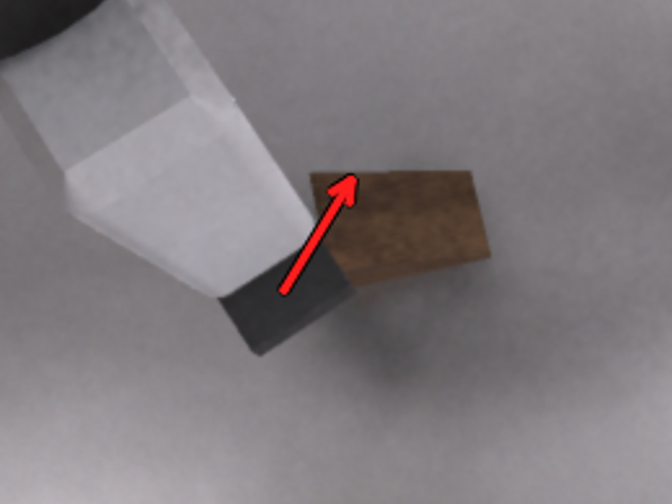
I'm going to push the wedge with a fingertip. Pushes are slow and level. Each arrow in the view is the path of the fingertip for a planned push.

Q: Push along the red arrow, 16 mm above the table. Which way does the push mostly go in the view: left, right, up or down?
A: up

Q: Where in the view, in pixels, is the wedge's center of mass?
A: (386, 226)

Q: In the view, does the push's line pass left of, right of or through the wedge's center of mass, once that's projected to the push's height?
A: Left of it

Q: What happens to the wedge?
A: It slides, and turns clockwise by about 20° (seen from above).
